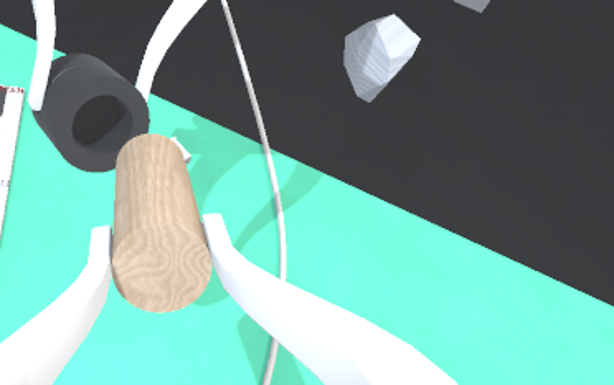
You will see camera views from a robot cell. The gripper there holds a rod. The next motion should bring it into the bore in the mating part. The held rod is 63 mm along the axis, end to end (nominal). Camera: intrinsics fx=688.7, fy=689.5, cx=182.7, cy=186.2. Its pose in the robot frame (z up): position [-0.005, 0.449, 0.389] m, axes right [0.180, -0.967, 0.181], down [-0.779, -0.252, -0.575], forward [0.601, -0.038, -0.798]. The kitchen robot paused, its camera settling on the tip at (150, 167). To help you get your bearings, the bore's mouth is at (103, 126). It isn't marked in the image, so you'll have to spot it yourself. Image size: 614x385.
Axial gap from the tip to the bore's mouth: 29.4 mm
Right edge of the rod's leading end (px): (185, 164)
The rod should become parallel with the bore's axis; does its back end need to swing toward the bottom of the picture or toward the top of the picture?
Down
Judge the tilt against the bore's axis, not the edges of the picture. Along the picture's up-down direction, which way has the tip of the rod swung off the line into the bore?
Downward
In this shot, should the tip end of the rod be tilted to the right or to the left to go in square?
It should be tilted to the left.
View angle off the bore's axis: 27.5 degrees
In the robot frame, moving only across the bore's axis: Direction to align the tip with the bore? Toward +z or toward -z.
+z
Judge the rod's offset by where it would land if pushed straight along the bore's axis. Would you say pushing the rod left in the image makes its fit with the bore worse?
No
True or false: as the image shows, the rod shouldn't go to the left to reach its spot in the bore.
False
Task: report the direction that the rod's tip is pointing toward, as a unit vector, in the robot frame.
[0.81, 0.13, -0.57]
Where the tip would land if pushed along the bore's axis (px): (114, 131)
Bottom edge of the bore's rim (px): (104, 155)
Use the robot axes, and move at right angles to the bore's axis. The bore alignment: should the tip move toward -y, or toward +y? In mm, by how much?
+y, 3.6 mm
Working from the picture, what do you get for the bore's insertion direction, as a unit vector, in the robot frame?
[0.72, 0.48, -0.49]
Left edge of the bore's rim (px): (72, 131)
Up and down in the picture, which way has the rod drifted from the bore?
Down
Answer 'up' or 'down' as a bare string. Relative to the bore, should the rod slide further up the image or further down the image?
up
